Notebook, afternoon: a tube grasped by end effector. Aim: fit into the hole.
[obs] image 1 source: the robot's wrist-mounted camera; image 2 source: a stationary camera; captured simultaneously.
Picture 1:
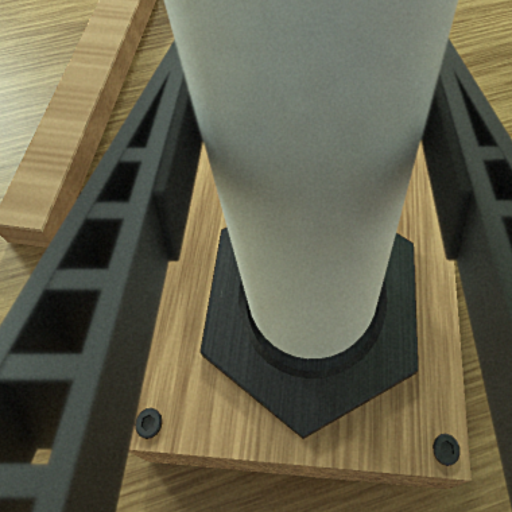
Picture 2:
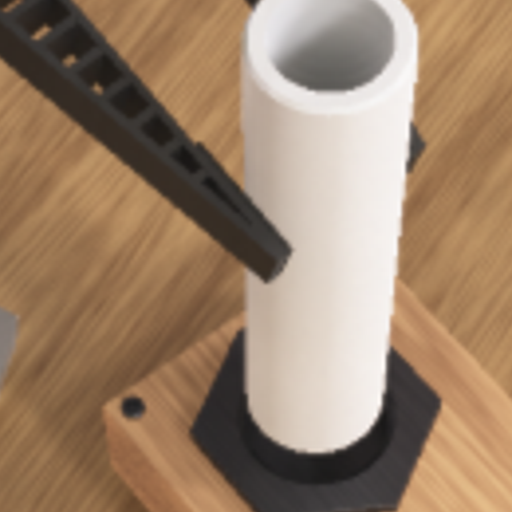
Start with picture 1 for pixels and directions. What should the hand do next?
It's lined up and straight, so push it straight in.
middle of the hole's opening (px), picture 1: (312, 294)
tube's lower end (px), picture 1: (312, 285)
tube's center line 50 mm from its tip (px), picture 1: (312, 203)
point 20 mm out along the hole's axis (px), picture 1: (312, 268)
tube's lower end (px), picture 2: (314, 392)
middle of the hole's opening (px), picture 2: (316, 414)
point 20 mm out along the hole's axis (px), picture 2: (318, 373)
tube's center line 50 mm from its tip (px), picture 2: (319, 280)
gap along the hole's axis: 9.9 mm
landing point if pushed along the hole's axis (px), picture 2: (313, 412)
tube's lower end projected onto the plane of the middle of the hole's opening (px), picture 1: (312, 297)
